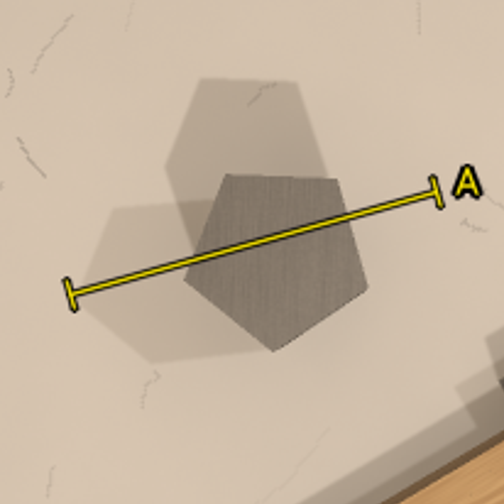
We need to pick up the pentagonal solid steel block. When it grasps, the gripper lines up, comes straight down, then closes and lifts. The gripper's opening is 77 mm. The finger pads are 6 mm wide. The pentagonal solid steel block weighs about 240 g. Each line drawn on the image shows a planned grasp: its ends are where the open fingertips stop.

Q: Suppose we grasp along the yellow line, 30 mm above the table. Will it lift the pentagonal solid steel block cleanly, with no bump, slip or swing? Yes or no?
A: Yes
